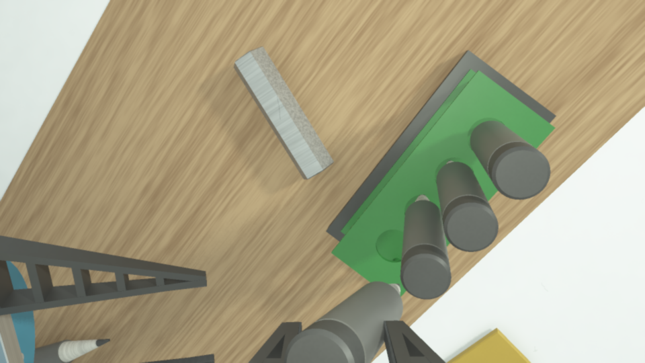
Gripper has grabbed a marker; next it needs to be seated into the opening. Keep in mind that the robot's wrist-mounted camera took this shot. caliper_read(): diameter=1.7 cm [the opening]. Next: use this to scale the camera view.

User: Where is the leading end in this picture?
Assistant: (398, 285)
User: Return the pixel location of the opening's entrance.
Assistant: (393, 246)
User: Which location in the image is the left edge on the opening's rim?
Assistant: (375, 243)
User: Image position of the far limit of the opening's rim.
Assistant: (391, 262)
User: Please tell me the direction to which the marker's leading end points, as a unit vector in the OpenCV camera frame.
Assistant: [0.33, 0.03, 0.94]
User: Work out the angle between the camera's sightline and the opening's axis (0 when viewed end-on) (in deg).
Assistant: 22
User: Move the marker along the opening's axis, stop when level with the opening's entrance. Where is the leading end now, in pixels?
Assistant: (400, 254)
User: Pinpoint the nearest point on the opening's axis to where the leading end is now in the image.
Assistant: (389, 276)
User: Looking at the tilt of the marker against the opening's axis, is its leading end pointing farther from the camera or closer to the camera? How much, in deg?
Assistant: 16 degrees farther
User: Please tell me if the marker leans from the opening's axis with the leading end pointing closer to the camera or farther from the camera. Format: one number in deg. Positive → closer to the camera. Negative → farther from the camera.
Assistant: -16
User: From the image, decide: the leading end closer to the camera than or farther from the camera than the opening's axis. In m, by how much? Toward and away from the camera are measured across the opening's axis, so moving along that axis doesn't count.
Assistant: 0.004 m farther
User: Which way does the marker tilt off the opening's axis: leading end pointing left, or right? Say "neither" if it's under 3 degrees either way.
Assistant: right
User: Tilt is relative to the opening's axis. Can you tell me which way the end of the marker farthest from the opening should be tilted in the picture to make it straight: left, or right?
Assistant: Right
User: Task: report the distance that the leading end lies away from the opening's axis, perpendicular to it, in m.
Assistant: 0.005
